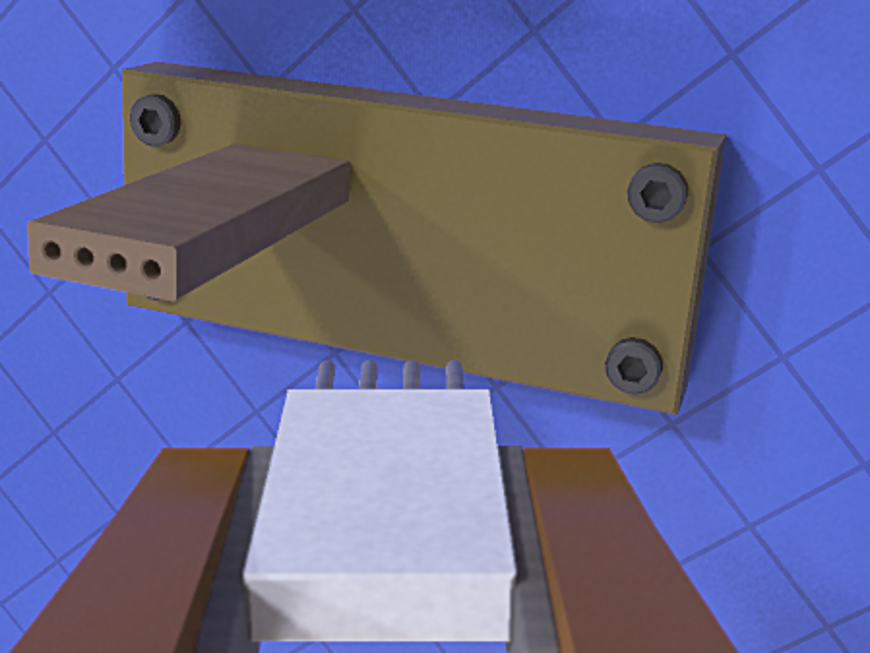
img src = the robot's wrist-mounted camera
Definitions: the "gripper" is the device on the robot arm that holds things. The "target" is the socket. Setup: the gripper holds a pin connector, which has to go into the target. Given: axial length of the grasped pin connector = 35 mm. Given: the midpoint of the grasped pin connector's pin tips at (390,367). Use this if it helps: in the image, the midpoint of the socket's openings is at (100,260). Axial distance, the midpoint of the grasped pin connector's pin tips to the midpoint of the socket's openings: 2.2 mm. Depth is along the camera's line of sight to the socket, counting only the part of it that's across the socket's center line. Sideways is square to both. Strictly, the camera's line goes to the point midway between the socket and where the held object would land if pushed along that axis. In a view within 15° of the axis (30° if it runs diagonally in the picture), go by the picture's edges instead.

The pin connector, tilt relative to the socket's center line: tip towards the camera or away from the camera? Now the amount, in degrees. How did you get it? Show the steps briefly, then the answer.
Tip at (390,367)
30 mm back along its center line: (382,565)
If it were straight, that would be at (214,539)
The difference has a component of 106.7 px towards the camera
At about 13.57 px/mm, that's 106.7 / 13.57 = 7.9 mm
Its back end leans asin(7.9 / 30) = 15° that way, so its tip points away from the camera
Answer: 15° away
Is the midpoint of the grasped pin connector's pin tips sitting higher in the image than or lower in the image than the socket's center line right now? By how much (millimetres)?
21.4 mm lower
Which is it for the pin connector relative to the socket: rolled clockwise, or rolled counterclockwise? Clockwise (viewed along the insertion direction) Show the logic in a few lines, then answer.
Across its tip, its midline runs from (320,367) to (461,367)
Matched to the socket, that would run from (320,363) to (461,371)
So it's rolled about 4° counterclockwise
Answer: Counterclockwise
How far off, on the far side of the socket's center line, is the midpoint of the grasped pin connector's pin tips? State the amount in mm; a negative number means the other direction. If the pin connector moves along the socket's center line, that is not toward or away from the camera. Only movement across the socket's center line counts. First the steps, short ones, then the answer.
Tip at (390,367), socket at (100,260)
Gap along the axis ≈ 2.2 mm
Pushed straight in, it lands at (399,358)
Its miss has a component of 195.2 px towards the camera
Scale that way ≈ 9.59 px/mm
Offset = 195.2 / 9.59 = 20.4 mm
Answer: -20.4
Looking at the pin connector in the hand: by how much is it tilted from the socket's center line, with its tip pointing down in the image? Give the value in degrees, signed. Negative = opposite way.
-13
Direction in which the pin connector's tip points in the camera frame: [0.00, -0.34, 0.94]
